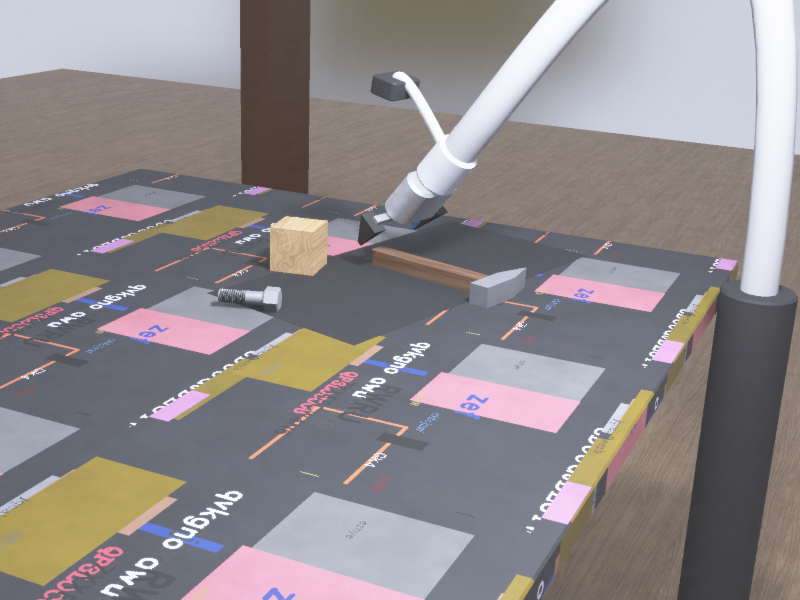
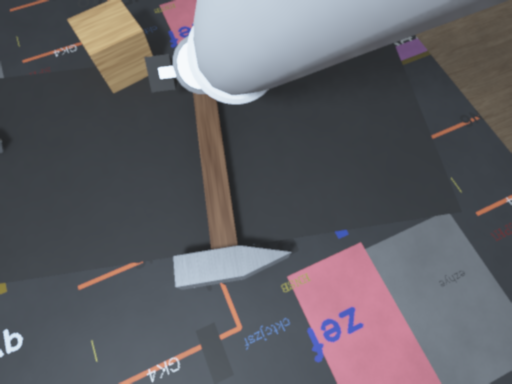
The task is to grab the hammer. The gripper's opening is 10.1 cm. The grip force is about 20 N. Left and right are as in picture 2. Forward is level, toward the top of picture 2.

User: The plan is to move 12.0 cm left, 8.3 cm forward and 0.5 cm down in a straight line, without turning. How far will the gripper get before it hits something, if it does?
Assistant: About 4.0 cm
